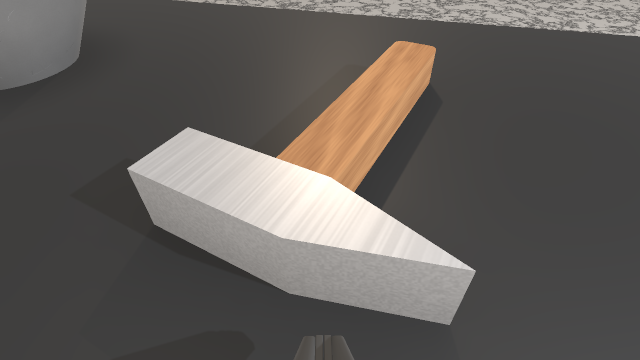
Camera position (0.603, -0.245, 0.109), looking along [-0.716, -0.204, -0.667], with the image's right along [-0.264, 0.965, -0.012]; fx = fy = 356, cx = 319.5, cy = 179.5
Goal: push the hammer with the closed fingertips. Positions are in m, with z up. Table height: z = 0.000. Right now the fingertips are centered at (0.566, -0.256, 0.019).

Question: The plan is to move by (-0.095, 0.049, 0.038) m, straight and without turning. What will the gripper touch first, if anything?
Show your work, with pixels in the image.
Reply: Path of the gripper's tip: (323, 343) to (532, 60)
Height above the table: 0.019 m to 0.057 m
After 0.025 m, a finger hits the hammer at (397, 257).
Answer: The hammer
